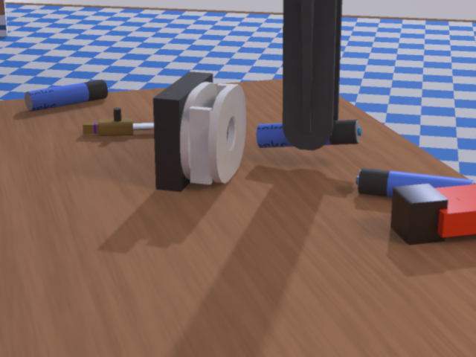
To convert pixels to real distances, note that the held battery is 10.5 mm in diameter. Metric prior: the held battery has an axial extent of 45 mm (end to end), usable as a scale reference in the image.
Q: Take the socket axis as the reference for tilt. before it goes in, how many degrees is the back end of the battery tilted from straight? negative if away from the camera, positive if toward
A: +4°
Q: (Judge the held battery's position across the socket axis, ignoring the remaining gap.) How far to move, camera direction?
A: 27 mm toward the camera.
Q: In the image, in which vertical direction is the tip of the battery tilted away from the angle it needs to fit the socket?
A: Down
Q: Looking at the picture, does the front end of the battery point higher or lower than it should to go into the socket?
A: lower
